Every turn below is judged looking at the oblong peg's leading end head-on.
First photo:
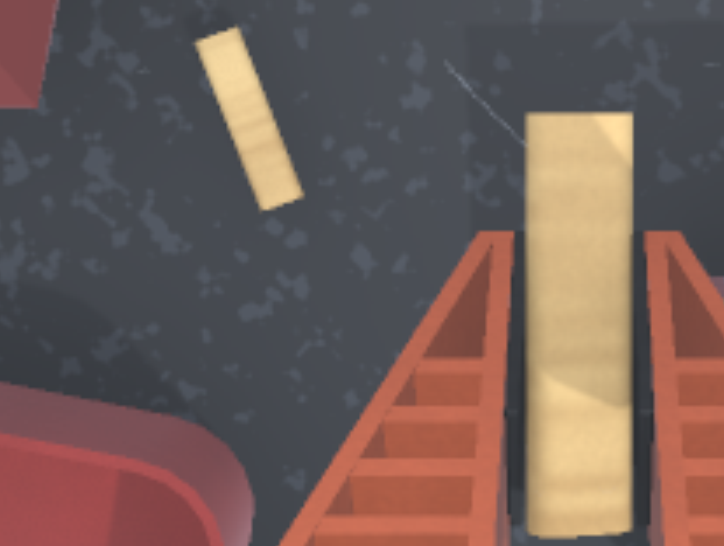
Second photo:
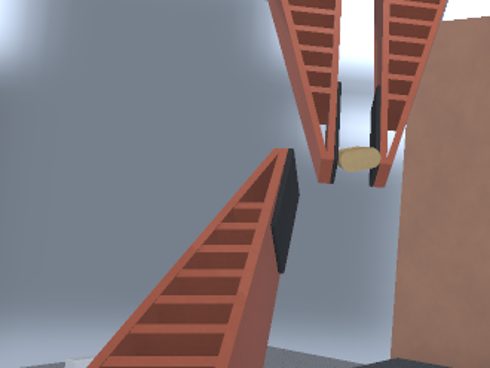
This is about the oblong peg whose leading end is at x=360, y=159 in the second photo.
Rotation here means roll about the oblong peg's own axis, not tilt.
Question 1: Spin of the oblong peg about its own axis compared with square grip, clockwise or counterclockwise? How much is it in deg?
Counterclockwise, 16°
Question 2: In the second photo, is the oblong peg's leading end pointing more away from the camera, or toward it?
Toward
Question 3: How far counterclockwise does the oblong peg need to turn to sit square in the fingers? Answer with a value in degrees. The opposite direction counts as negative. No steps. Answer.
-16
